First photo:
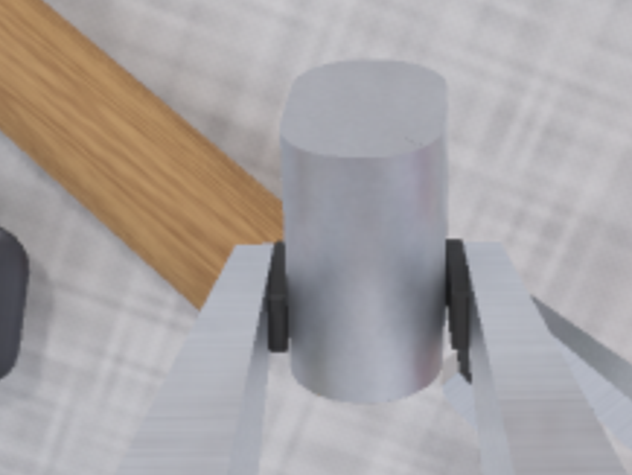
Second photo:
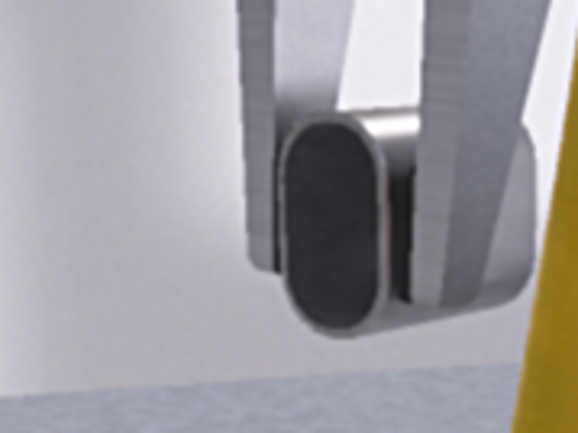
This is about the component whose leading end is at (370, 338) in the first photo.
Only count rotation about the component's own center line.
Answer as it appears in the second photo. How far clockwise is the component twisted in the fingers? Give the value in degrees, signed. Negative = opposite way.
-5
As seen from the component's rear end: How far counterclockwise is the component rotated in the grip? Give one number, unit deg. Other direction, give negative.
-5
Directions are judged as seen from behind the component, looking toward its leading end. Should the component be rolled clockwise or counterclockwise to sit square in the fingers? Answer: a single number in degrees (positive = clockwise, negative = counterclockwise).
-5
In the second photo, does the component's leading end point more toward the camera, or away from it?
toward
